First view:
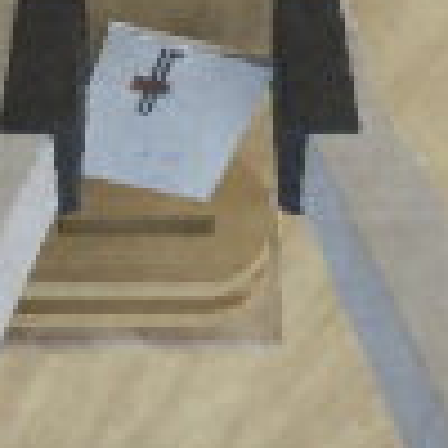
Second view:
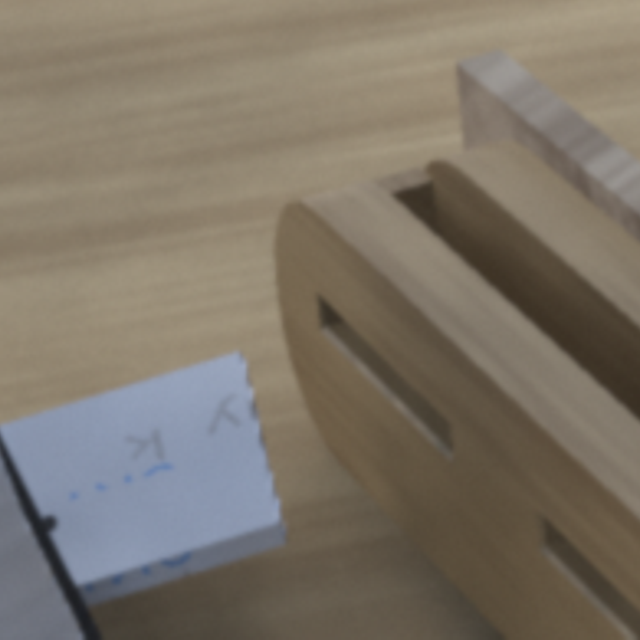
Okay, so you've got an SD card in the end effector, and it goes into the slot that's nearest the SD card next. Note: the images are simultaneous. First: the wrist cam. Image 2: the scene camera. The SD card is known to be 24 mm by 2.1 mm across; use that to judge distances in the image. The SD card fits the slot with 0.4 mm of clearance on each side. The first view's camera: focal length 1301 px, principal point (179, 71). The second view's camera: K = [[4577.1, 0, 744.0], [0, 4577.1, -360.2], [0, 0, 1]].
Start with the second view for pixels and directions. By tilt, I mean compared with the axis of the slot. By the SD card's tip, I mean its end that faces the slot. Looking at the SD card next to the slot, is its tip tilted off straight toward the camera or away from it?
Its tip is tilted off toward the camera.

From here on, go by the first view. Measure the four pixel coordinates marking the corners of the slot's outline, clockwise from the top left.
(58, 217), (213, 217), (213, 233), (58, 233)

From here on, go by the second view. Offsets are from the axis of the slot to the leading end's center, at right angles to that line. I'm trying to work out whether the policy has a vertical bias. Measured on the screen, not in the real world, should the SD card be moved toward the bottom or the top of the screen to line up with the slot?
Top

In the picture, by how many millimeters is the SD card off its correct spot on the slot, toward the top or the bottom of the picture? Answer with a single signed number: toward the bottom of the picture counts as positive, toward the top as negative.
+2.3 mm

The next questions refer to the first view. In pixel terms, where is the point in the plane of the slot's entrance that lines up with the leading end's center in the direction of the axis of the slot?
(135, 210)

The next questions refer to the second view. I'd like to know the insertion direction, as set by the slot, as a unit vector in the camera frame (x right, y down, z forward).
[0.87, -0.22, 0.43]

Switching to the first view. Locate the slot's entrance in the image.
(135, 225)

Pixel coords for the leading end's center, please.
(133, 180)

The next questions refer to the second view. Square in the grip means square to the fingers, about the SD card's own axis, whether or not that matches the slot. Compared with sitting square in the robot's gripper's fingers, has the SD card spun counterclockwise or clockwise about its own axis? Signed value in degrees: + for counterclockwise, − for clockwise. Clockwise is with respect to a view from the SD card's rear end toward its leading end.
-2

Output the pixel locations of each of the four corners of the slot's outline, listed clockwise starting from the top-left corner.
(318, 297), (448, 425), (451, 458), (321, 328)

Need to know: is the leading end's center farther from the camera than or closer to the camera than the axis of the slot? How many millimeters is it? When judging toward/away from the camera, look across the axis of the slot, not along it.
Farther, 1.2 mm

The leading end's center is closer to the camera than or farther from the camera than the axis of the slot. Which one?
Farther

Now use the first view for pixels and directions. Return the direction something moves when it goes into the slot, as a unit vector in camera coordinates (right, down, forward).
[0.00, 0.53, 0.85]

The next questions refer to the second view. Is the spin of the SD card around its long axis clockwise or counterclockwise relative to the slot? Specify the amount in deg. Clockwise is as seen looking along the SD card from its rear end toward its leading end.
Clockwise, 3°

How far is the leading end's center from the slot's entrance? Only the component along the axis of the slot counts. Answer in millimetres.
10.6 mm

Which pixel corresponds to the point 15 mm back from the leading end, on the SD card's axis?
(78, 502)

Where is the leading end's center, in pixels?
(264, 444)

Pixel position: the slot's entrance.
(383, 375)

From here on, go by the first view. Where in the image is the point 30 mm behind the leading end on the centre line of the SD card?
(189, 54)

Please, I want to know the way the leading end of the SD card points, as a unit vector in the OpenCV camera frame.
[-0.29, 0.64, 0.71]

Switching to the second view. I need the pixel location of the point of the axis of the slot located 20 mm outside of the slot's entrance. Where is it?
(147, 449)

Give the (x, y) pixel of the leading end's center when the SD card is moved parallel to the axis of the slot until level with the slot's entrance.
(387, 405)

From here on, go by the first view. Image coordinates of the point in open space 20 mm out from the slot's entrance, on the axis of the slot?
(131, 167)

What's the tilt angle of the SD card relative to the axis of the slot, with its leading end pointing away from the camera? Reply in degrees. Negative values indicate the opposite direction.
-9

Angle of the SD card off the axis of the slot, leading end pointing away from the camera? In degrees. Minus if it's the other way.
-9
